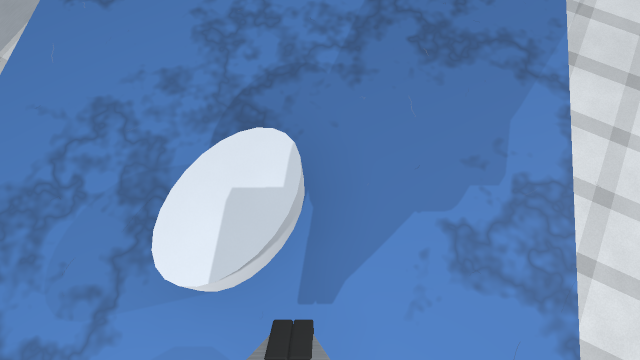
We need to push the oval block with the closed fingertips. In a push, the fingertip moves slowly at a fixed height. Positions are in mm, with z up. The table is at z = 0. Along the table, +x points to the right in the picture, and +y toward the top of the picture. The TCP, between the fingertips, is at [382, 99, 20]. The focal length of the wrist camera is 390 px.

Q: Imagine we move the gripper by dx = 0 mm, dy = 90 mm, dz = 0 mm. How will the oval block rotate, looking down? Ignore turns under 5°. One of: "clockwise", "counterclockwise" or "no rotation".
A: counterclockwise
